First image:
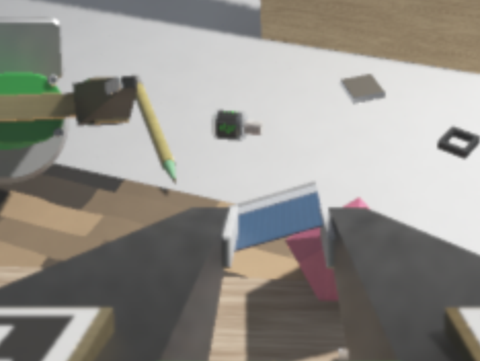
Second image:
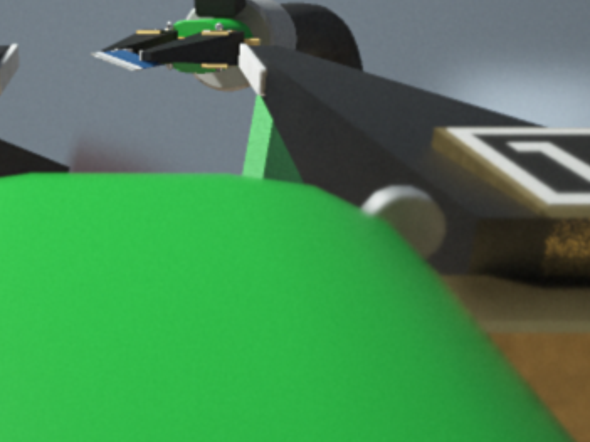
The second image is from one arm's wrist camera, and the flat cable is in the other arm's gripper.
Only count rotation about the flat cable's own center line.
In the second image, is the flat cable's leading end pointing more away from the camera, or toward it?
toward
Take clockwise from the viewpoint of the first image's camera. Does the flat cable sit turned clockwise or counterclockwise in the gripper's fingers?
counterclockwise
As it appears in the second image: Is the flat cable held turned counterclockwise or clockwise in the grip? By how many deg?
clockwise, 17 degrees
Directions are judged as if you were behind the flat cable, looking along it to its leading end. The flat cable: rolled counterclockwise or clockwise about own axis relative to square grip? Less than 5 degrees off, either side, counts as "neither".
counterclockwise
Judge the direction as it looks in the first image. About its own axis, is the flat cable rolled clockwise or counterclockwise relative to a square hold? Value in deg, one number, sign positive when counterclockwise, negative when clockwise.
17
